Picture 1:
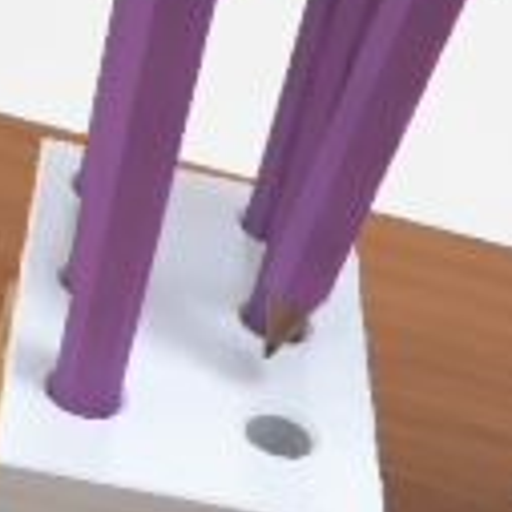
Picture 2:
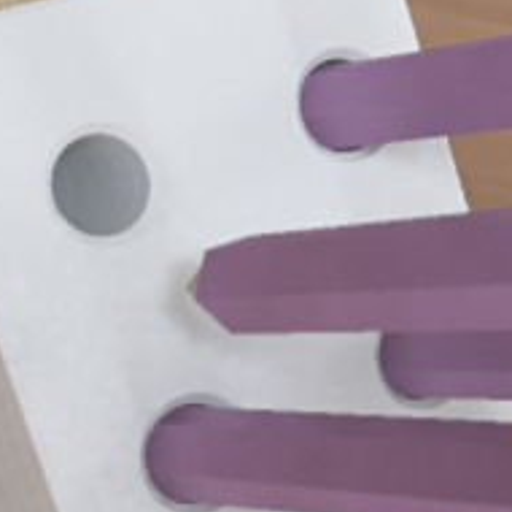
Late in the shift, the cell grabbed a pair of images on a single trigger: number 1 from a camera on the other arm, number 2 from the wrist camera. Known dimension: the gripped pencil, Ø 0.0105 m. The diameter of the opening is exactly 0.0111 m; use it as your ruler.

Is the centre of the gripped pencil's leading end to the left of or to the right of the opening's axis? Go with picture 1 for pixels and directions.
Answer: left
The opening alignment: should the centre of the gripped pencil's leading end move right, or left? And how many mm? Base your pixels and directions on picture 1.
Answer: right, 5.7 mm
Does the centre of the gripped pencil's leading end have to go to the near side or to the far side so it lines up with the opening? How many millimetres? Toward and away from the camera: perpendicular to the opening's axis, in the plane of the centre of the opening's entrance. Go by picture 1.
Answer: near side, 11.9 mm
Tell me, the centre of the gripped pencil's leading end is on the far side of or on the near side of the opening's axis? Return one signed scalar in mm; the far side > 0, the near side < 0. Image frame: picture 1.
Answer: +11.9
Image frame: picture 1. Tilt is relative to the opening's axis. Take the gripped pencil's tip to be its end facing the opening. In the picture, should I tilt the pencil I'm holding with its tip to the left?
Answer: No
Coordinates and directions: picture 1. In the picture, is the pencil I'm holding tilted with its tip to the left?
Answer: Yes
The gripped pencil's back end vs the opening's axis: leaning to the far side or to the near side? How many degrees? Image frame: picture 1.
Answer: near side, 1.2 degrees
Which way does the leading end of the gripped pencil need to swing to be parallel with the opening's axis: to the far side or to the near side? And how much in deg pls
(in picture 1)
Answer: near side, 1.2 degrees
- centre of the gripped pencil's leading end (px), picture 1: (266, 356)
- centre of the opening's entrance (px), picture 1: (280, 431)
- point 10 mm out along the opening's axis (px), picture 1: (297, 379)
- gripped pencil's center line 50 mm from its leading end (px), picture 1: (391, 74)
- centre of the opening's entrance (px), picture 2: (106, 184)
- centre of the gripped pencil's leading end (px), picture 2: (191, 287)
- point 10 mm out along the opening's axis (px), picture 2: (150, 179)
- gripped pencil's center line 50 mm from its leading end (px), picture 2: (411, 273)
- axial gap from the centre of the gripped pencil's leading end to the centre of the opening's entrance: 4.5 mm
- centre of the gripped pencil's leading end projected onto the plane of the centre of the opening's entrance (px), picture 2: (171, 288)
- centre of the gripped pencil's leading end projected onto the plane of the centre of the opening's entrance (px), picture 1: (259, 379)
